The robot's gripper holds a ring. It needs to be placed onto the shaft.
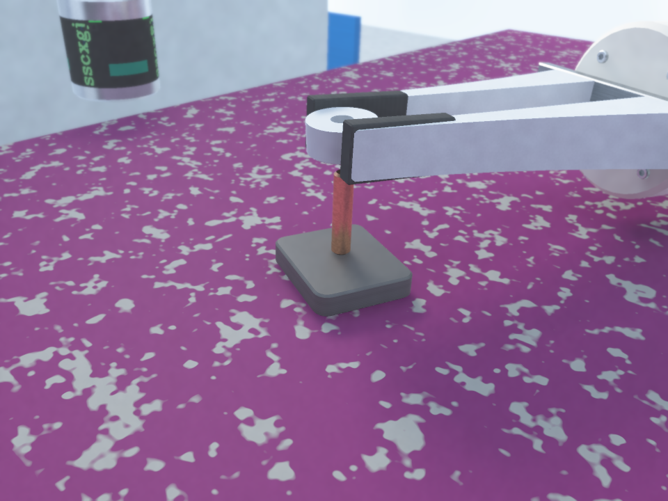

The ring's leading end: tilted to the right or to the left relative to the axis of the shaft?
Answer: right
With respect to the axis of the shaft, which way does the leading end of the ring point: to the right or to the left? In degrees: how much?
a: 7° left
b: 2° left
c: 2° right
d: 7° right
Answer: c
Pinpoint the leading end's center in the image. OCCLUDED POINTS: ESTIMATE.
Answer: (342, 150)
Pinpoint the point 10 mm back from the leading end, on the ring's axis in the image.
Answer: (342, 121)
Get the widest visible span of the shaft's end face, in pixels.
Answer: 16 px
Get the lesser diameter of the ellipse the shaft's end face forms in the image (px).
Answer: 6 px
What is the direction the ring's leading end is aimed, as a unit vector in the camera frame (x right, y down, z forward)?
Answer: [0.01, 0.85, 0.53]
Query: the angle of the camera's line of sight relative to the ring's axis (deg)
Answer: 67°
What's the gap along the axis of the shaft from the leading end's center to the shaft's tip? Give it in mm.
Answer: 7.1 mm
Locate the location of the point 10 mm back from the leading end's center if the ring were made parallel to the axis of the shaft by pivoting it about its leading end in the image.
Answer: (343, 120)
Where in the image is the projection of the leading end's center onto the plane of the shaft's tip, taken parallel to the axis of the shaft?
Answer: (341, 171)
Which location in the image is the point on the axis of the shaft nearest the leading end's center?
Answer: (345, 151)
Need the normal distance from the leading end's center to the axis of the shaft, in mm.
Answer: 1.2 mm
